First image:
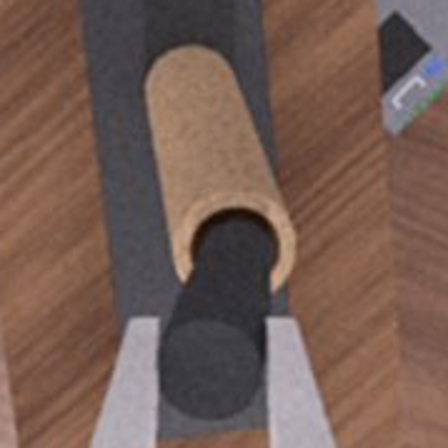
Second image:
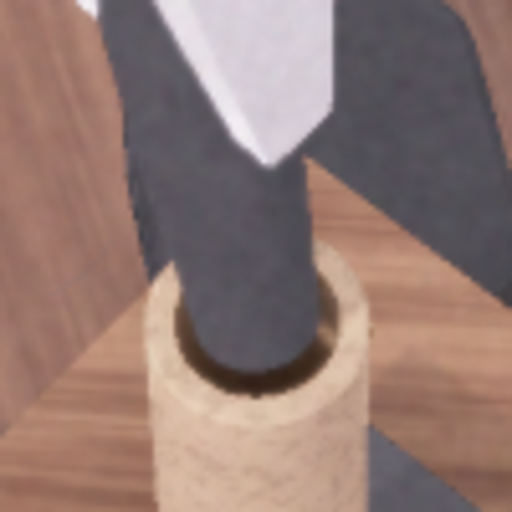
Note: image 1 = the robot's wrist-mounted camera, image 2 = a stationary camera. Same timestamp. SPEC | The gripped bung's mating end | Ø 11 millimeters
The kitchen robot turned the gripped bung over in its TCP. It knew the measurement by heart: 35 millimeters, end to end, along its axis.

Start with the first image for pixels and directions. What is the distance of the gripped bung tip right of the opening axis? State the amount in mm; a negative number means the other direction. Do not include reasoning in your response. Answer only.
0.2
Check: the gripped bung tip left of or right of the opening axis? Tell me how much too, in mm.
right, 0.2 mm
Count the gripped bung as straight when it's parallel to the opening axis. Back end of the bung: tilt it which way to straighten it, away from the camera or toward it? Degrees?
Away from the camera, 4°
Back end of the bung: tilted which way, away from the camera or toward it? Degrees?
Toward the camera, 4°
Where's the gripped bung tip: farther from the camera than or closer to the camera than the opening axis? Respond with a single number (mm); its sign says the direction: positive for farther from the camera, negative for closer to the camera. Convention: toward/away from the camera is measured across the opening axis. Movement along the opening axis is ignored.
0.2
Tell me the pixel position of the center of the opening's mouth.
x=235, y=249
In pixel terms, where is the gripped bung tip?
x=237, y=253
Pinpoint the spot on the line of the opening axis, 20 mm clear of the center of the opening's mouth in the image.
x=252, y=313
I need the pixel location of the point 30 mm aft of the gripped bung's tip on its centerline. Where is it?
x=213, y=351
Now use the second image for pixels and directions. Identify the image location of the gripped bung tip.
x=258, y=318
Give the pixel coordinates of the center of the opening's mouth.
x=257, y=321
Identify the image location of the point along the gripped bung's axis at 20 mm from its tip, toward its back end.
x=218, y=144
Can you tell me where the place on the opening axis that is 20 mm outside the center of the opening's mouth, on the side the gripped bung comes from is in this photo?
x=254, y=185
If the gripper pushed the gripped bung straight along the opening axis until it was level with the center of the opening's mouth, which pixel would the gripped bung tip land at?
x=258, y=324
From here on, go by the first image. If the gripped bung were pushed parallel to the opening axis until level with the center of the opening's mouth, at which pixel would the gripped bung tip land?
x=237, y=250
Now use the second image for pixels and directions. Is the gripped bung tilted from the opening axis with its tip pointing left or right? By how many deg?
right, 7 degrees
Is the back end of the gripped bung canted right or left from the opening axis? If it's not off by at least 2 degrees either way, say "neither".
left
